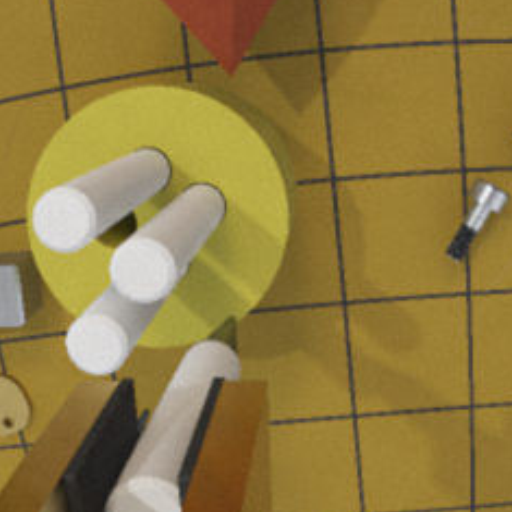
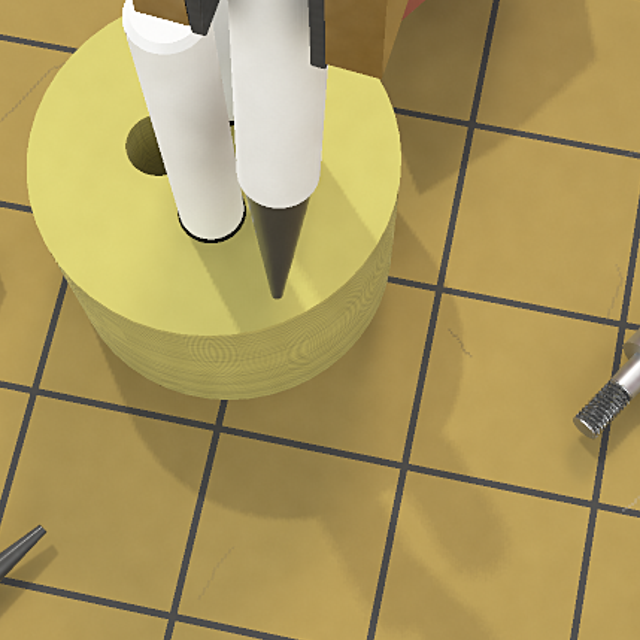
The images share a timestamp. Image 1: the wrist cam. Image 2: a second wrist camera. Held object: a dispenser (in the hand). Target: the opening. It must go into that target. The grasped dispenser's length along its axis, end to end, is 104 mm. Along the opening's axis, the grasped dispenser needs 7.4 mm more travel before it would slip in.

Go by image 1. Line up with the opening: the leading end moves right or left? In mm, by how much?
Left, 29 mm

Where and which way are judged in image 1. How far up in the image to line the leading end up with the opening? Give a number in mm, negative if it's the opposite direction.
23

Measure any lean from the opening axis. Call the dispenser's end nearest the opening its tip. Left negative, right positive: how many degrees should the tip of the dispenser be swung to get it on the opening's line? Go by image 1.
2°

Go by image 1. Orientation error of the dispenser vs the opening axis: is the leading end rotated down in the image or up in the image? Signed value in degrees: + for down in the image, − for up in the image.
4

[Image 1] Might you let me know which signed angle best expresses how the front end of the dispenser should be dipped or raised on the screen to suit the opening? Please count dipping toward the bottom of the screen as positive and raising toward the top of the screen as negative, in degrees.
-4°

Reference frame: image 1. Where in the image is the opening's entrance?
[114, 224]

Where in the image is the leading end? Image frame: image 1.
[232, 319]

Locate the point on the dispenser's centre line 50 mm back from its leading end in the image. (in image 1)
[205, 383]

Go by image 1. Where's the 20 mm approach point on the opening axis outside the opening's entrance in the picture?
[90, 242]

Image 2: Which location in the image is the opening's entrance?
[159, 144]

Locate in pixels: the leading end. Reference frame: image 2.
[277, 293]

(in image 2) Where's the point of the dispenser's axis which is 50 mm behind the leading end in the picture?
[278, 137]

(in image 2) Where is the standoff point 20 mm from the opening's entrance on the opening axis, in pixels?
[142, 89]

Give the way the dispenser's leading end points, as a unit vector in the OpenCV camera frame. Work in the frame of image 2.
[-0.04, 0.33, 0.94]

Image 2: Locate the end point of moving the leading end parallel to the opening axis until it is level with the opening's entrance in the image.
[279, 308]

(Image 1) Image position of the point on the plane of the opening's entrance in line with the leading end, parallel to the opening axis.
[235, 310]
